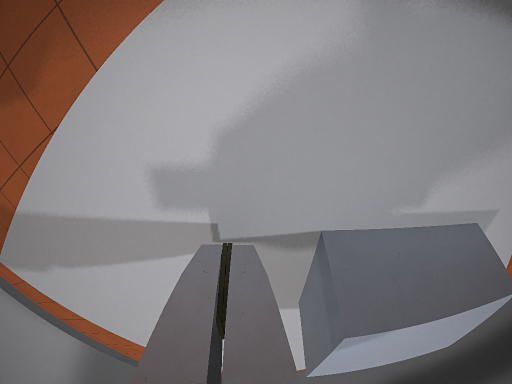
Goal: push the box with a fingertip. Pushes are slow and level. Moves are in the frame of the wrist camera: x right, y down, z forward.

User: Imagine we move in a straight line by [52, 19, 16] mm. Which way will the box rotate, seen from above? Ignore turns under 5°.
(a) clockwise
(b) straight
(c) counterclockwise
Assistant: b
